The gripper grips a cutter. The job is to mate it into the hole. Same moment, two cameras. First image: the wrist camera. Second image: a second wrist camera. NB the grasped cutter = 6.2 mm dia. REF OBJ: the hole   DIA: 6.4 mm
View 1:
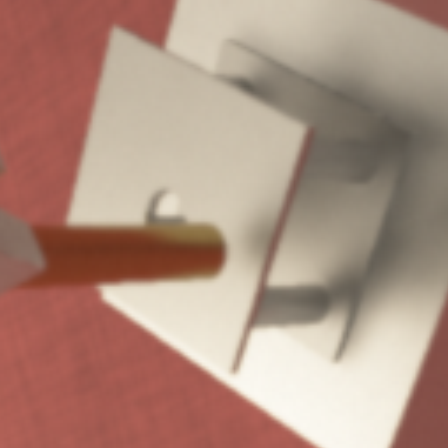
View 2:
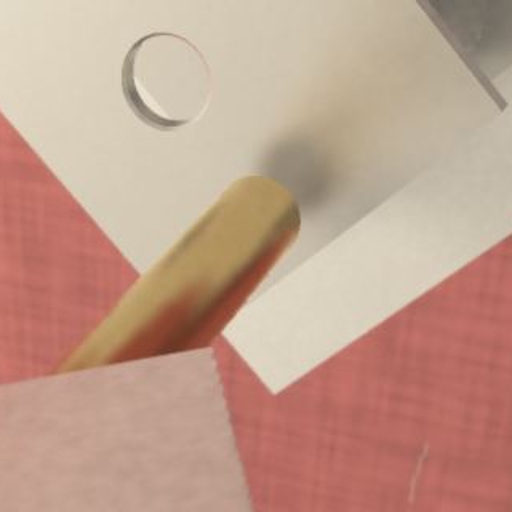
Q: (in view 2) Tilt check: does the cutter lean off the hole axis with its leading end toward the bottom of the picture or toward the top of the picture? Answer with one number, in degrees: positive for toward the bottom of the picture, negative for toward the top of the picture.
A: 0
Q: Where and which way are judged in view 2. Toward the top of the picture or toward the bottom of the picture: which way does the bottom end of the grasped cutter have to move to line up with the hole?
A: Up
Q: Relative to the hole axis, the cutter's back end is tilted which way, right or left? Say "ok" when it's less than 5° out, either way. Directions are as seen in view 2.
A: ok
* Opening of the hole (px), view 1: x=165, y=219
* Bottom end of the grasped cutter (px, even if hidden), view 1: x=211, y=251
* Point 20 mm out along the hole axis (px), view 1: x=31, y=221
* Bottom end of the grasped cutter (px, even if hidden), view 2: x=260, y=215
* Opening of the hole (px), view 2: x=165, y=82
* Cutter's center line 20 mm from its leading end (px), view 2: x=147, y=342
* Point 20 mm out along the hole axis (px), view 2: x=39, y=188
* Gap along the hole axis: 3 mm
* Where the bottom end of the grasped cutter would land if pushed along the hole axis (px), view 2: x=277, y=197
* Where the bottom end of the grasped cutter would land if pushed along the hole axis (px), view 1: x=232, y=251
